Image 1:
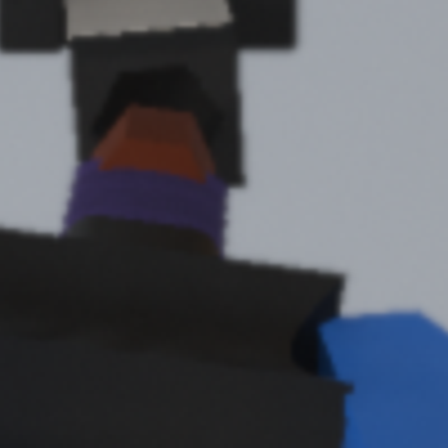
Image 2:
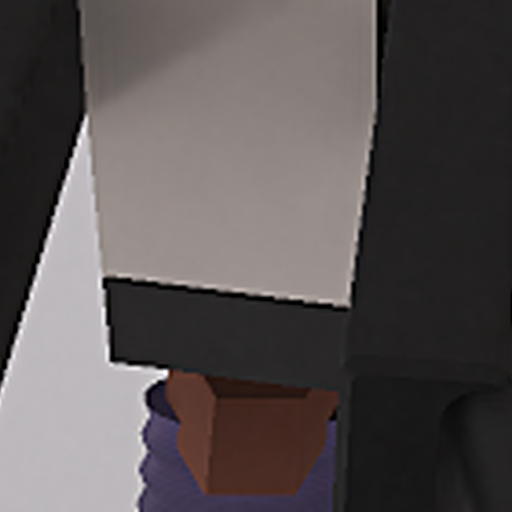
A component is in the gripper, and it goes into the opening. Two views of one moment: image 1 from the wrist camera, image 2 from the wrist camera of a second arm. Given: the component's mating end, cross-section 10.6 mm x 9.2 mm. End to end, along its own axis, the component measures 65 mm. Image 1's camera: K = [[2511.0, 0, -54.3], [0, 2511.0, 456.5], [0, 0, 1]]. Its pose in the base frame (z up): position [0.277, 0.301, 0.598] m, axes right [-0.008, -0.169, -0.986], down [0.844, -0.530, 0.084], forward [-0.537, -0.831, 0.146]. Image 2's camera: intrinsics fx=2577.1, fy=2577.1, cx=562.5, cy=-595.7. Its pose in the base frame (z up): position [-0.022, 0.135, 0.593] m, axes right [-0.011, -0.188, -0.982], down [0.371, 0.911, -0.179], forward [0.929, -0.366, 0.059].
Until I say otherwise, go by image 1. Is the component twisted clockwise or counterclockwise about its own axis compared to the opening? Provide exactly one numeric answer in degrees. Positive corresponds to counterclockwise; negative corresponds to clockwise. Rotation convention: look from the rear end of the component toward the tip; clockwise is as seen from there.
-11

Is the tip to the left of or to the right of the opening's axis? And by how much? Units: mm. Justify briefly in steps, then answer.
Tip at (154, 158), opening at (158, 125)
Gap along the axis ≈ 6.1 mm
Pushed straight in, it lands at (151, 136)
Its miss has a component of 8.6 px left
Scale that way ≈ 11.41 px/mm
Offset = 8.6 / 11.41 = 0.8 mm
Final answer: 0.8 mm left

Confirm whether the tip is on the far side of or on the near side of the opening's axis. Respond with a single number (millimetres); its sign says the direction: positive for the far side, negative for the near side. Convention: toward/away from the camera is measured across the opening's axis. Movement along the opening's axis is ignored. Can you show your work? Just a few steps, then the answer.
Image 1: tip at (154, 158), opening at (158, 125)
Image 2: tip at (261, 331), opening at (267, 282)
Let g be the gap along the axis, d the offset away from image 1's camera, and s the offset to the right in image 1
s ≈ -0.8 mm
In image 1 it looks 2.7 mm out along the axis: 0.3 g + 0.95 d + 0.01 s = 2.7
In image 2 it looks 2.7 mm out along the axis: 0.59 g - 0.77 d + 0.25 s = 2.7
Solving: g = 6.1 mm, d = 0.9 mm
Final answer: +0.9

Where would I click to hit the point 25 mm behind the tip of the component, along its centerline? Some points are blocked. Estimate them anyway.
(140, 260)

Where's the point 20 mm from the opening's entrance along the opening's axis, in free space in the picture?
(170, 199)

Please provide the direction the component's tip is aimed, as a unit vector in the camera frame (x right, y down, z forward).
[0.12, -0.42, 0.90]

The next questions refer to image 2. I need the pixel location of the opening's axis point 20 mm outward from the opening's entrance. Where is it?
(274, 483)

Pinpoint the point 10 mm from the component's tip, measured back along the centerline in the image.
(251, 428)

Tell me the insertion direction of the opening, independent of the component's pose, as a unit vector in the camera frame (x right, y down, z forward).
[0.04, -0.81, -0.58]

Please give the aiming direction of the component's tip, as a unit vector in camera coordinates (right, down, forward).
[0.13, -0.80, -0.58]

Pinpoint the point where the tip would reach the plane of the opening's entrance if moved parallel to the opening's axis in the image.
(259, 266)

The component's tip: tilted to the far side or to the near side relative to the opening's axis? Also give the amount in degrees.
1 deg to the near side

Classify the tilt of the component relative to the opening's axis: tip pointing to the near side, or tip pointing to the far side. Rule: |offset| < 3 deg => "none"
none
